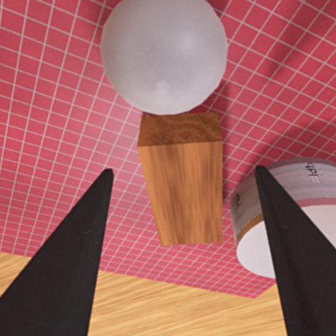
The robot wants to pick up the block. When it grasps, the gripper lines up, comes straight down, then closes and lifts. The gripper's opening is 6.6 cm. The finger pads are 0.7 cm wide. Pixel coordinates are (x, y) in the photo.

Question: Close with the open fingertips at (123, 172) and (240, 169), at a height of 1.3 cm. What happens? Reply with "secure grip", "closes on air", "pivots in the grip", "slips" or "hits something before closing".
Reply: secure grip
